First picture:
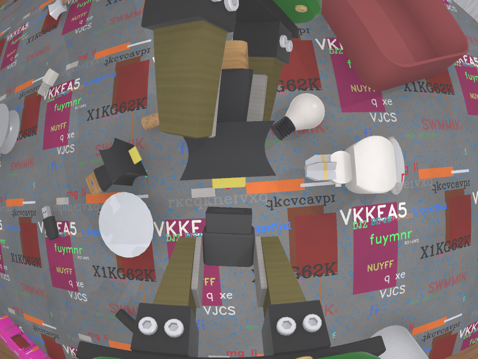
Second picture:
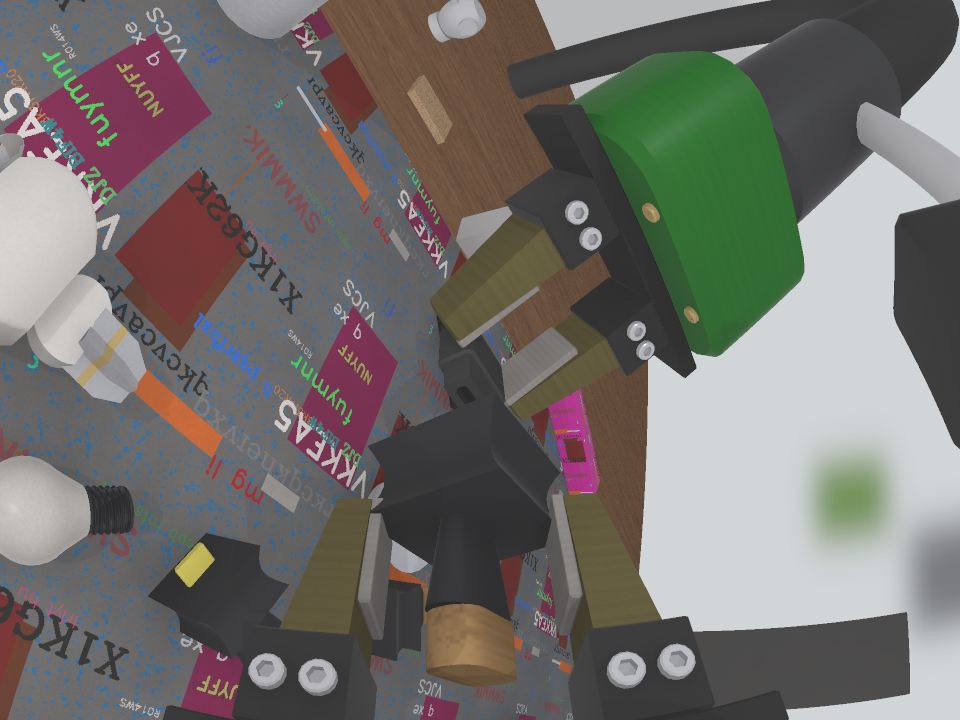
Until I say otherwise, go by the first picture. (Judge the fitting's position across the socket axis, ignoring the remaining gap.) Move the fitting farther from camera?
No
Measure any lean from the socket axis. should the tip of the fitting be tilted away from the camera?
yes
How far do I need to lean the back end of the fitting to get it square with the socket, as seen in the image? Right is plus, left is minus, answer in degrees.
4°
